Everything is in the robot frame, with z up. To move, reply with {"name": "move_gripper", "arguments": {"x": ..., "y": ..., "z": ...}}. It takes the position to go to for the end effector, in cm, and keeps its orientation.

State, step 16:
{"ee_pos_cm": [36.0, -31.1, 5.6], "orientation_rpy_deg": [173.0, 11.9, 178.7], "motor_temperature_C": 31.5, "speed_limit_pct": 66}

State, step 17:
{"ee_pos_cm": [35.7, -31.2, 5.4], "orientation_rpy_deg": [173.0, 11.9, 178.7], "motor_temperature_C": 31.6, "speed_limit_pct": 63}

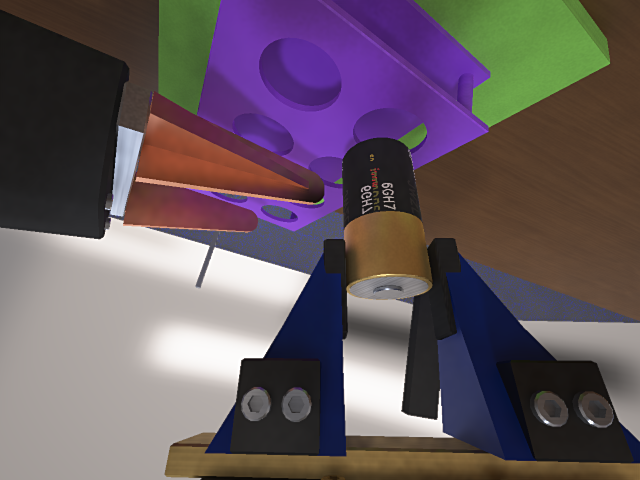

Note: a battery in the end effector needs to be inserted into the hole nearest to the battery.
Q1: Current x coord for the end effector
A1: 35.7 cm
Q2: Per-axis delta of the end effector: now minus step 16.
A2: [-0.3, -0.1, -0.2]
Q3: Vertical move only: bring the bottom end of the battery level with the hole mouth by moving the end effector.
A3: {"name": "move_gripper", "arguments": {"x": 35.7, "y": -31.2, "z": 4.7}}
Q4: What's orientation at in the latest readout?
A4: [173.0, 11.9, 178.7]
